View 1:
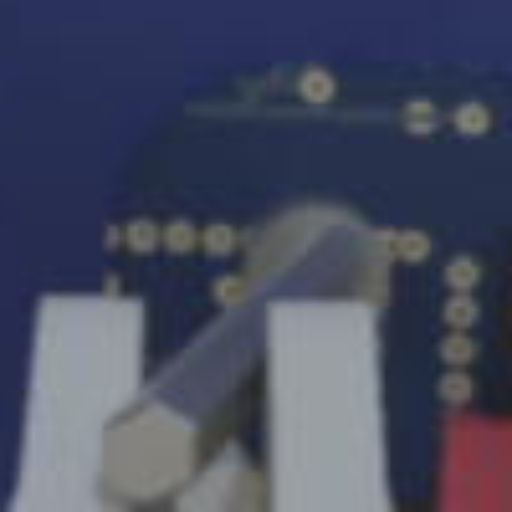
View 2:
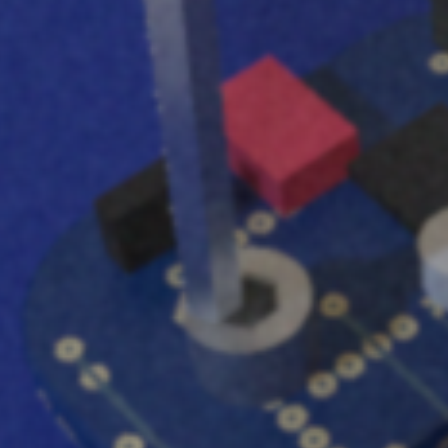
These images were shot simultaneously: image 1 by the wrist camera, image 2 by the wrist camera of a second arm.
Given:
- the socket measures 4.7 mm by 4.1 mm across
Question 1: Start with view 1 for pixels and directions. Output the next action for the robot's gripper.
Swing the held driver bit's back end 9° right, pivoting on its tip. Move the held driver bit 1 mm left and 2 mm toward the bottom of the picture. Then guide it straight in.
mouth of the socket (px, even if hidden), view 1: (316, 281)
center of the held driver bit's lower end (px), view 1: (338, 254)
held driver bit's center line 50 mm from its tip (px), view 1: (209, 390)
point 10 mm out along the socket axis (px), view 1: (322, 307)
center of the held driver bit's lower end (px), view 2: (212, 298)
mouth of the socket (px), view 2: (245, 299)
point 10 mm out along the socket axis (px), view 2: (226, 205)
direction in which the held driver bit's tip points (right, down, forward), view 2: [-0.02, 0.53, 0.85]
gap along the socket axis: 0 mm
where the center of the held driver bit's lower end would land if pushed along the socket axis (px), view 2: (213, 302)
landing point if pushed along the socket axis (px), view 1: (338, 253)
